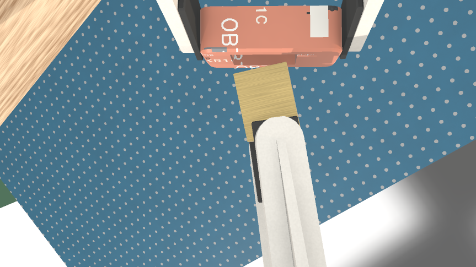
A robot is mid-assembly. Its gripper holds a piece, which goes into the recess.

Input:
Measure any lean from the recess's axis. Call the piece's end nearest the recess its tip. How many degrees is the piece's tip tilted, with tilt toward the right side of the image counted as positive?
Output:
-11°
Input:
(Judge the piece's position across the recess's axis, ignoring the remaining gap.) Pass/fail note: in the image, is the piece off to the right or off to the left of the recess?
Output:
Off to the left
